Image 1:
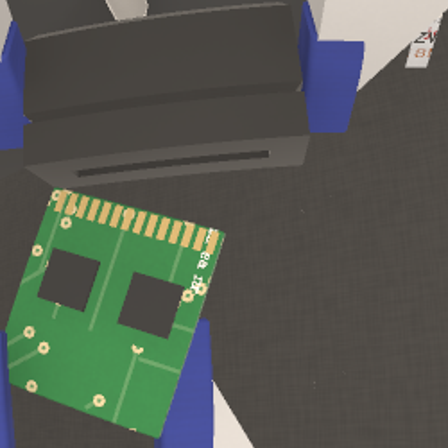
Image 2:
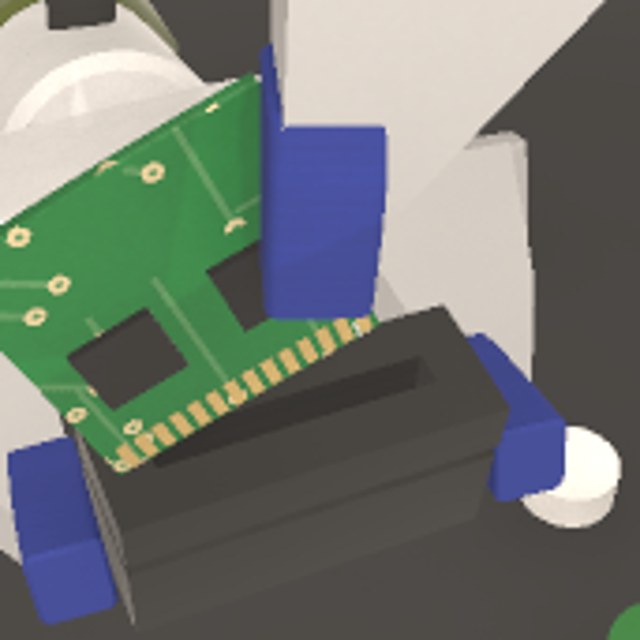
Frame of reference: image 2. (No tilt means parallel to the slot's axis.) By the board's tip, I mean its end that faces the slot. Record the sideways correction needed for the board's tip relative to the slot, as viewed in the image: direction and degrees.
Left, 21.0°
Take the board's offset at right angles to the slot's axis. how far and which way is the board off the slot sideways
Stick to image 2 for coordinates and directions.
5 mm left
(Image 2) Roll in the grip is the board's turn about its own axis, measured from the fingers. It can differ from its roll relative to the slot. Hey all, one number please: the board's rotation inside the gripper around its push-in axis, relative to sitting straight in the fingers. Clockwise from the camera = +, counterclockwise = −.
-19.7°
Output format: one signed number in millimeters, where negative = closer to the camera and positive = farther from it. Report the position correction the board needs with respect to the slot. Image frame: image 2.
4
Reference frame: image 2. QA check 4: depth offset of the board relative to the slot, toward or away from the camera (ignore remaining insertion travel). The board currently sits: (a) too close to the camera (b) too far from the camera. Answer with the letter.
a
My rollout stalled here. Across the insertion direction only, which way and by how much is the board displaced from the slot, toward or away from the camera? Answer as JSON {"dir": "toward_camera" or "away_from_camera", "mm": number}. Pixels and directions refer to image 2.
{"dir": "toward_camera", "mm": 4}
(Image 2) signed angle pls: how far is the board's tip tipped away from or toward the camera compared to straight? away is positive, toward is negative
+4.4°
